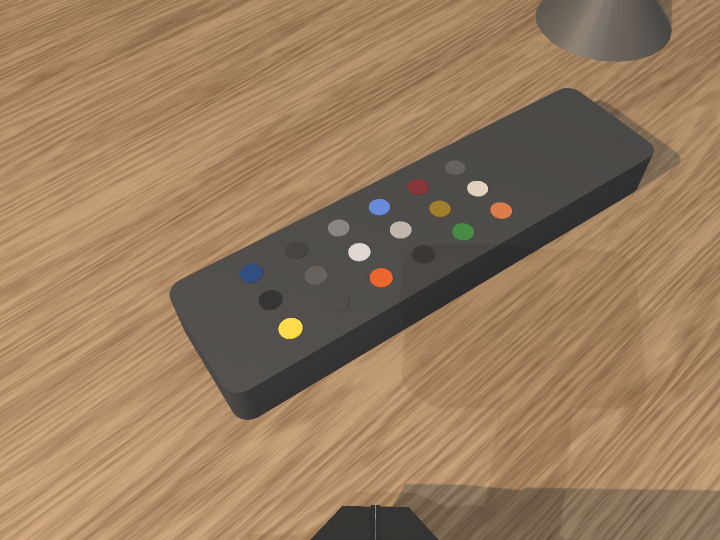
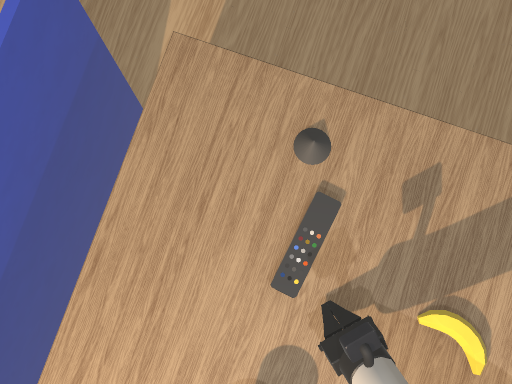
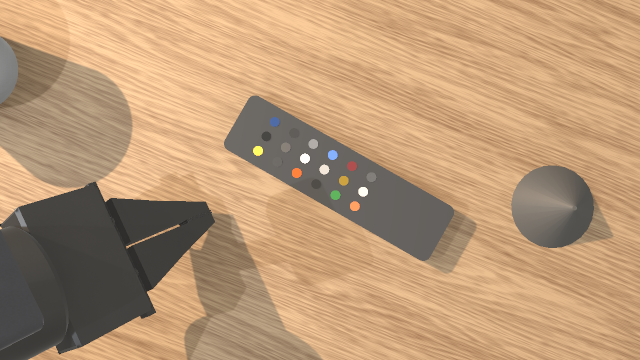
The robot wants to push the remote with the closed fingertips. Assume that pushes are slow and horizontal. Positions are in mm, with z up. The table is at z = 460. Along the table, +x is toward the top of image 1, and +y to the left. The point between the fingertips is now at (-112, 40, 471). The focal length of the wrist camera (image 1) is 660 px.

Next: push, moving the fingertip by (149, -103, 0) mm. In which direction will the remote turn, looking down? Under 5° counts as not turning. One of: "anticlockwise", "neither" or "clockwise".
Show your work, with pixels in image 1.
The push goes from (375, 528) to (641, 122).
In image 1, it goes mostly up.
The center of mass is at (428, 231). Projected to the push's height, it's at (429, 227).
The push's line passes right of the center of mass.
Pushing up, right of the center of mass, turns it counterclockwise.
Answer: anticlockwise
